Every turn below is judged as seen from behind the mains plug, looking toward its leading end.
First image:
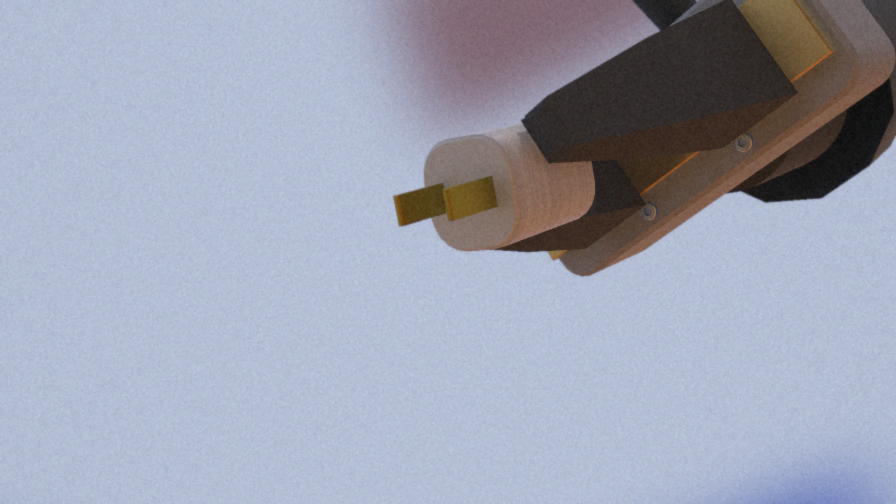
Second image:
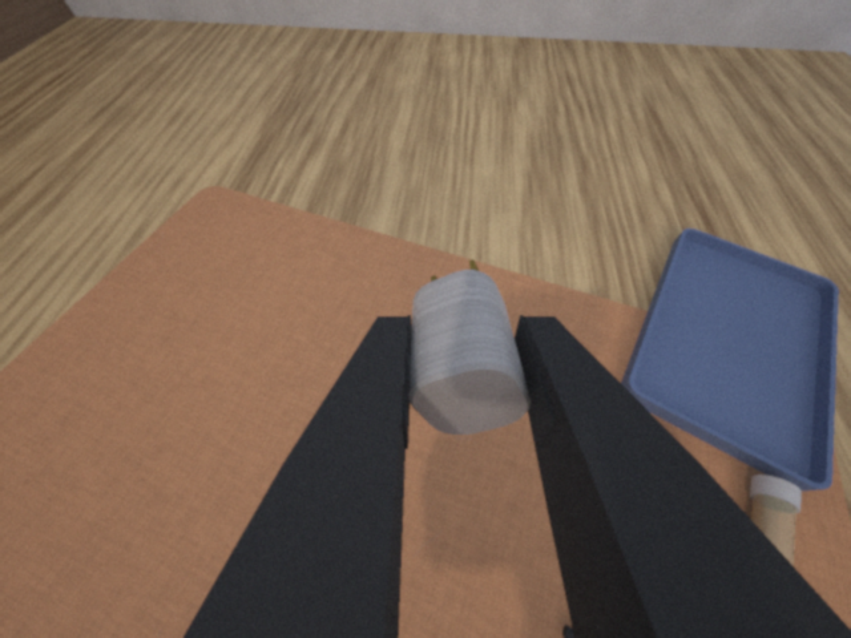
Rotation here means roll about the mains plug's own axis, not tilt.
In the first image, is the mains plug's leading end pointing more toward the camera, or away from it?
toward

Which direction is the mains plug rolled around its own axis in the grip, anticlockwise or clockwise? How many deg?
27 degrees anticlockwise

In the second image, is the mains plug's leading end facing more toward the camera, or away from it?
away

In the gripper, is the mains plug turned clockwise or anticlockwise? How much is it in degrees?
27 degrees anticlockwise
